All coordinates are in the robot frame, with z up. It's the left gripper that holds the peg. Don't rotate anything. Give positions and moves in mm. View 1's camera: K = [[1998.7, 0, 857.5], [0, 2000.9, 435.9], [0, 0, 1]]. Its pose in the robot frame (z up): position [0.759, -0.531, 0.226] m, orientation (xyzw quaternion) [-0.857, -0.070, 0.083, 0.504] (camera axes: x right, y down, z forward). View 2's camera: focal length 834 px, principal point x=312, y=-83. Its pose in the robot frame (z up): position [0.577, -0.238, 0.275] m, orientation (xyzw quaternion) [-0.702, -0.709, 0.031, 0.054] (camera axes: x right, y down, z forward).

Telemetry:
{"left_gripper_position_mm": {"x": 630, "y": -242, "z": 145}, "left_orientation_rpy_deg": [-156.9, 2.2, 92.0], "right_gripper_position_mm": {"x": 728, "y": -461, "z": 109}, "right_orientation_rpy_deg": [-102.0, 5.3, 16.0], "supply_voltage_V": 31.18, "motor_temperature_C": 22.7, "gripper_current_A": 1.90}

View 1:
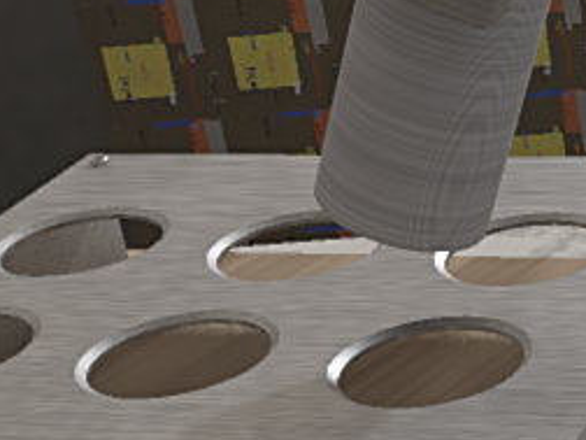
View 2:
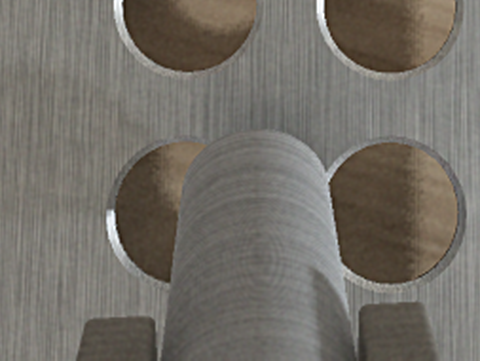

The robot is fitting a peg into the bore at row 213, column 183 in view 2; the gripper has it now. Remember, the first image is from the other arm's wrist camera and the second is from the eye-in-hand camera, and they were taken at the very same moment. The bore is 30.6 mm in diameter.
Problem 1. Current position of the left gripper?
{"x": 630, "y": -242, "z": 145}
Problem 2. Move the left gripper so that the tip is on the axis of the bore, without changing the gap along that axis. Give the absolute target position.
{"x": 638, "y": -258, "z": 145}
